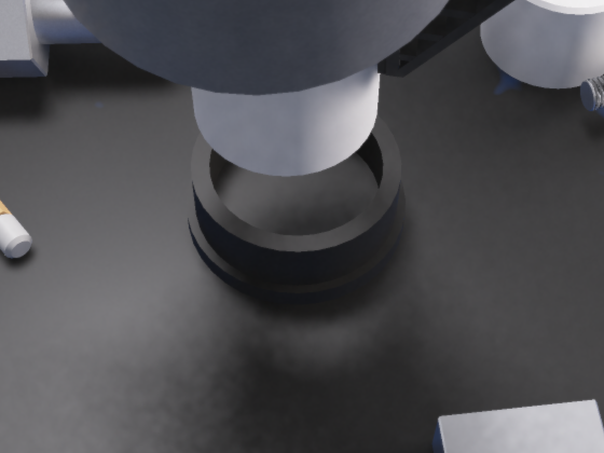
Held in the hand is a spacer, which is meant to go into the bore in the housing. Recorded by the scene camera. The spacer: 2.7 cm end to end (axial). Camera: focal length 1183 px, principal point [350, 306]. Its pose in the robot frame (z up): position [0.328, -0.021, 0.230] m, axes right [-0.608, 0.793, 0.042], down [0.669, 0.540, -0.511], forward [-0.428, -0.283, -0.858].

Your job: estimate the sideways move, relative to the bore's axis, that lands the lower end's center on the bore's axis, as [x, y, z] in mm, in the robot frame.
[-6.2, -2.1, 0.0]
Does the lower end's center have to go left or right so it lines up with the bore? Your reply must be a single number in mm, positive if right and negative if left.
2.2
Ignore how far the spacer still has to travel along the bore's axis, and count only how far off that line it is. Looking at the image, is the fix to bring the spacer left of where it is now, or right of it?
The fix is to bring it right.
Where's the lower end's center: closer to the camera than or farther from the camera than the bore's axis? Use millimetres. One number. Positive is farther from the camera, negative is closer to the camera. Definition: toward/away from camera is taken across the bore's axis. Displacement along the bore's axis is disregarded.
-6.1
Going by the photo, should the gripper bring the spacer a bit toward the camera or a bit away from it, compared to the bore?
A bit away from the camera, 6.1 mm.
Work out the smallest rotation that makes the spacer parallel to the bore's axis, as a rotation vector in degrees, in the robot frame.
[-1, 0, 0]
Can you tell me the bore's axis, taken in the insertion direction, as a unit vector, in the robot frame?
[0.00, 0.00, -1.00]
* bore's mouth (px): [296, 163]
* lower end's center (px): [286, 102]
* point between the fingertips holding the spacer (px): [282, 41]
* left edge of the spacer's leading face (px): [194, 102]
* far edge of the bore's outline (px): [296, 97]
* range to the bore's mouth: 26.7 cm
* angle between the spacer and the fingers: 18°
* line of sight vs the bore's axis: 38°
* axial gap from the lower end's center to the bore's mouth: 27.8 mm
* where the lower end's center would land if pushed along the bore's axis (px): [286, 185]
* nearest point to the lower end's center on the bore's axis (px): [297, 79]
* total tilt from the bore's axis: 1°
